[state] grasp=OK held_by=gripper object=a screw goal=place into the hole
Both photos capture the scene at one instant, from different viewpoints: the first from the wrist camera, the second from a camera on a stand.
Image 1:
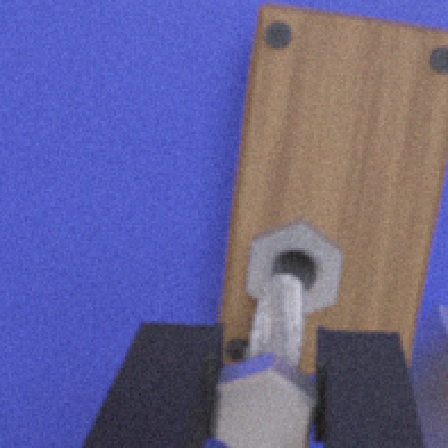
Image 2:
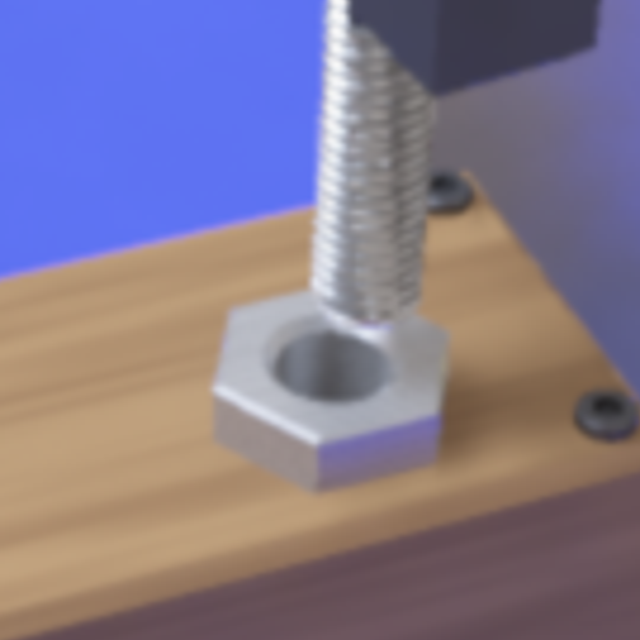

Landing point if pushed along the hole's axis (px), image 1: [285, 282]
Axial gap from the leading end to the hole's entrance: 8 mm
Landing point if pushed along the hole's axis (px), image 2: [363, 362]
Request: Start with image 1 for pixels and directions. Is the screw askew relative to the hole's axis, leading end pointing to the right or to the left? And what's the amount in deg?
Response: Right, 1°
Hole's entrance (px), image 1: [293, 274]
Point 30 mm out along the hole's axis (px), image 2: [346, 83]
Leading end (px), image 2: [367, 296]
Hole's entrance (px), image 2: [333, 357]
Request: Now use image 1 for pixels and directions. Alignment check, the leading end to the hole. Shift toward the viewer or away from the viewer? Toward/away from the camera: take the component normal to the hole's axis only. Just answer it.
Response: Toward
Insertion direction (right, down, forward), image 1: [-0.01, -0.24, 0.97]
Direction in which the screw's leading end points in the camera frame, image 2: [-0.05, 0.74, 0.68]
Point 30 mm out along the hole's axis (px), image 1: [289, 328]
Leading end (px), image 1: [284, 295]
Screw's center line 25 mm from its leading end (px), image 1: [276, 342]
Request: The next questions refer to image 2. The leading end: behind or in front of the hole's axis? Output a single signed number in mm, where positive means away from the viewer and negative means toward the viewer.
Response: 0
